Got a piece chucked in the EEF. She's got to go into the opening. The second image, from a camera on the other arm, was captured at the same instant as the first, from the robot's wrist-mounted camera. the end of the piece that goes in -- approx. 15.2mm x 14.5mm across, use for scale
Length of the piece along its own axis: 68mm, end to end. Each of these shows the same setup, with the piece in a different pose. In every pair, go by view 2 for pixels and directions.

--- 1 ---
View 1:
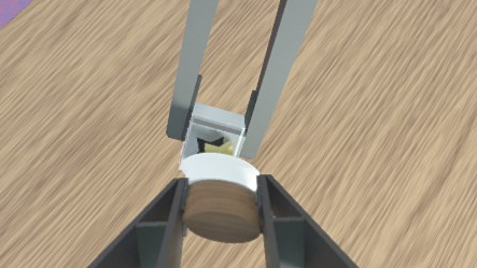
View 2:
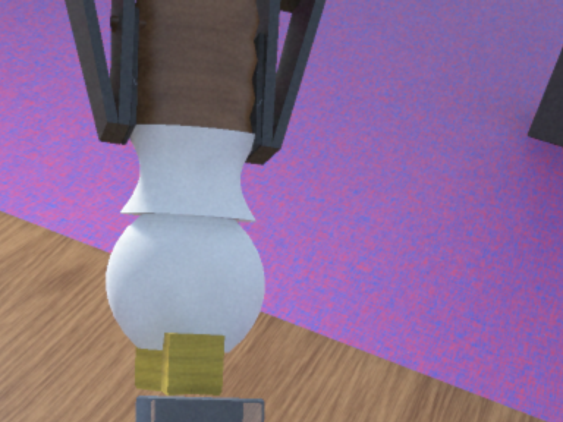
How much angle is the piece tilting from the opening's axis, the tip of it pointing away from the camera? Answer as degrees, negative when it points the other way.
10

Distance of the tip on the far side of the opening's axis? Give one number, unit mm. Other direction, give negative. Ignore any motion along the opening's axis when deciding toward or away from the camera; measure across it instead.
0

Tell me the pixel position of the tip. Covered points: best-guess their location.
(182, 390)

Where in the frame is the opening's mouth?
(203, 399)

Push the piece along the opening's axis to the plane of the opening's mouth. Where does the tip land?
(181, 399)

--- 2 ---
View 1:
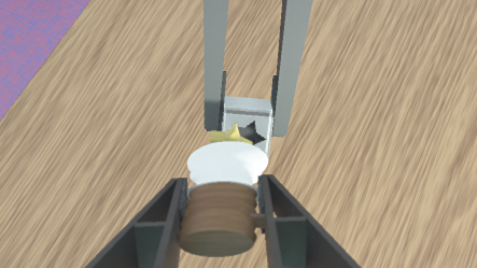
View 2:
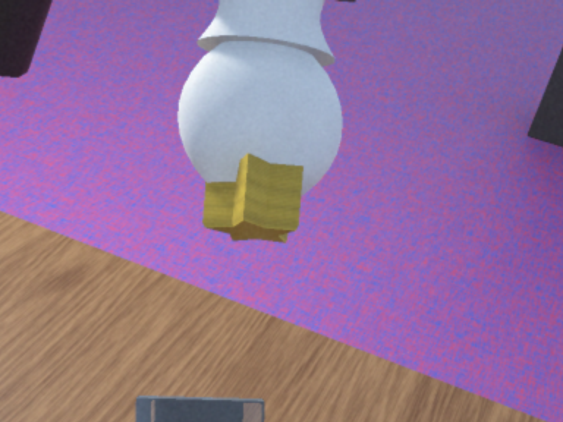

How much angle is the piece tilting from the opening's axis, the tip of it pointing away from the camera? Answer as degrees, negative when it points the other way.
1

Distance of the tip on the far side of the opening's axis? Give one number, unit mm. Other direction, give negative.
-9

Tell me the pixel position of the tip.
(252, 232)

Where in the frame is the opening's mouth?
(203, 399)

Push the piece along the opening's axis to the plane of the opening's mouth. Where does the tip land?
(247, 398)

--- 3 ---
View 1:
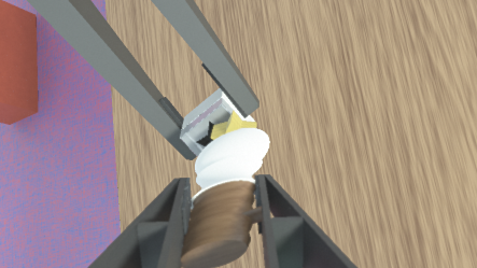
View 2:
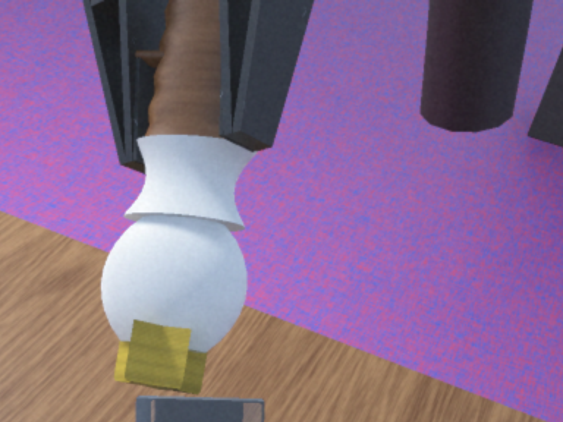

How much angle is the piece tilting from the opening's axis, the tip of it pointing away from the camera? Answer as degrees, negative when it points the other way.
0

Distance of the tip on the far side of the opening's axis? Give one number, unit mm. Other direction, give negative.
1

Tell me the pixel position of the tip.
(155, 386)

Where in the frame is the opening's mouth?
(203, 399)

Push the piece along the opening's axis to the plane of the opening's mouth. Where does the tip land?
(155, 398)
